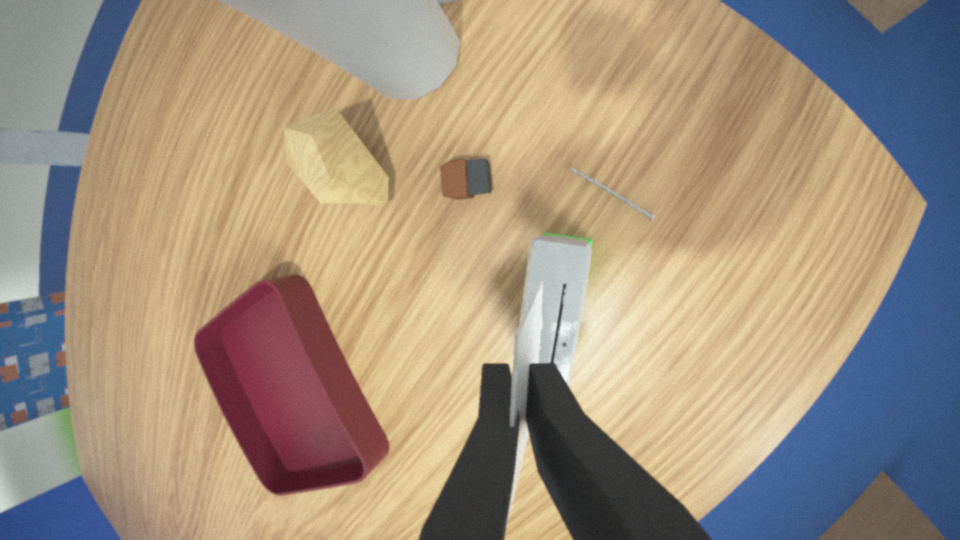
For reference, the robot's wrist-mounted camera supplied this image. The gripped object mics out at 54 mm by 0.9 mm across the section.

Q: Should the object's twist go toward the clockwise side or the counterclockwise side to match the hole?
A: clockwise
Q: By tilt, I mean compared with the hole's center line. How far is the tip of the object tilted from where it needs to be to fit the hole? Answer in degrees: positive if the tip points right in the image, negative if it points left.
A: -3°
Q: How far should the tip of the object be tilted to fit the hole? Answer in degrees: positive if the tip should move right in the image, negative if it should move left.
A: +3°
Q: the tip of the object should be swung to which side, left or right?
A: right
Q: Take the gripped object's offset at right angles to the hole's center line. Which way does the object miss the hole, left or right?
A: left
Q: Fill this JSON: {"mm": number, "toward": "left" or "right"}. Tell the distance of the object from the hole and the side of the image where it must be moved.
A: {"mm": 7, "toward": "right"}
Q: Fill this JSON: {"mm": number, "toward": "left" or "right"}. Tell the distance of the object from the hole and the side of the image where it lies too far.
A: {"mm": 7, "toward": "left"}
